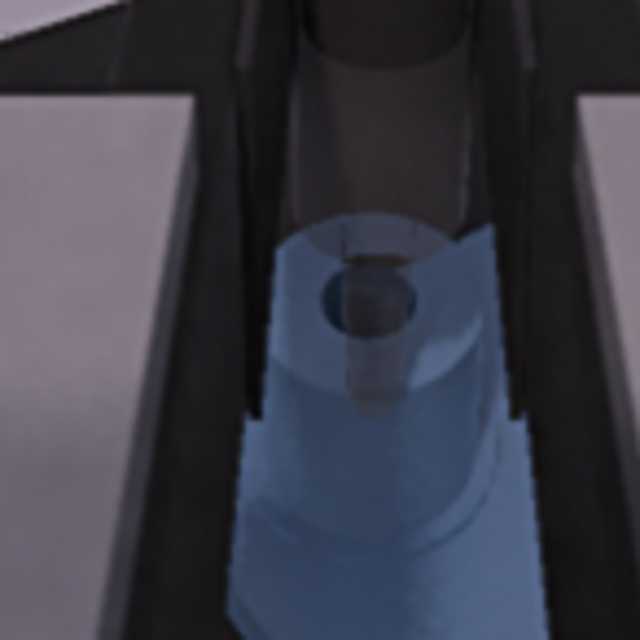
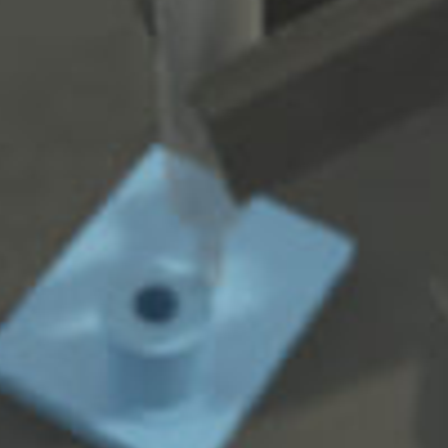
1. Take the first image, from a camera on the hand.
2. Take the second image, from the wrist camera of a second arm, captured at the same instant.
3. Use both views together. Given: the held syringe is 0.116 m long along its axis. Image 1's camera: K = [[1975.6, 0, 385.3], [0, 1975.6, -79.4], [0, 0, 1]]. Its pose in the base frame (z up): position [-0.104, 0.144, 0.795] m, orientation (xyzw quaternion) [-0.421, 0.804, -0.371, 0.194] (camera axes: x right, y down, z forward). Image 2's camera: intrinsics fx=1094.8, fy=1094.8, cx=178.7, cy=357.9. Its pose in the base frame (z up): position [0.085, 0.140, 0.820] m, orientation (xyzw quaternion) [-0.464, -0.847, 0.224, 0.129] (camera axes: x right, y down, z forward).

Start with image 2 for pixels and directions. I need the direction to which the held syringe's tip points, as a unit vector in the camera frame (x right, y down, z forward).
[0.03, 0.50, 0.86]
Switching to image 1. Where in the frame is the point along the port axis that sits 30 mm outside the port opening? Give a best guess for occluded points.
(366, 71)
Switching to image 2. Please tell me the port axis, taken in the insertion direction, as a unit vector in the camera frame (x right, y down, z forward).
[-0.01, 0.50, 0.87]
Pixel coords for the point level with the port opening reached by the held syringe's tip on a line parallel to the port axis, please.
(210, 282)
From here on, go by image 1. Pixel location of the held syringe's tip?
(374, 396)
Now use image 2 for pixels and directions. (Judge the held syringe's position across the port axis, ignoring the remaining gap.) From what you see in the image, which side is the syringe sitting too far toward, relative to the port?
The right
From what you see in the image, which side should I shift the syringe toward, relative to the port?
The left
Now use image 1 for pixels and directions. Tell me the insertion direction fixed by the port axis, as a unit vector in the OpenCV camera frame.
[0.00, 0.76, 0.65]
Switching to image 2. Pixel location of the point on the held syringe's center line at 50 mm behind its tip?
(208, 91)
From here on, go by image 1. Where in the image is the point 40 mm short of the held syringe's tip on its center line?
(382, 64)
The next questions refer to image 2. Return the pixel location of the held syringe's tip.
(210, 281)
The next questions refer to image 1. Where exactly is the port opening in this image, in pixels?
(368, 300)
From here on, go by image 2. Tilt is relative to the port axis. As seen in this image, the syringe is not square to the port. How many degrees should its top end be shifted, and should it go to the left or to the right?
2 degrees, to the right
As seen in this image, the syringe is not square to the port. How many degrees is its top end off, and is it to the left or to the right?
2 degrees, to the left
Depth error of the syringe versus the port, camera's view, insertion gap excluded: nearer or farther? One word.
farther
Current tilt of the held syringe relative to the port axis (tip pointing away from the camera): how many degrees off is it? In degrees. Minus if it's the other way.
0
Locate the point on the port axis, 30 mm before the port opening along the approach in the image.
(154, 204)
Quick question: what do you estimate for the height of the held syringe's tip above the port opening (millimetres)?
0.5 mm
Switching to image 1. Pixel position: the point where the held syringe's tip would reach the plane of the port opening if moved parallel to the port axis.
(374, 400)
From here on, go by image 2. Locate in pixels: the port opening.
(156, 304)
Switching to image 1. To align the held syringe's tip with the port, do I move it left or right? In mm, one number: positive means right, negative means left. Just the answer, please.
-0.4
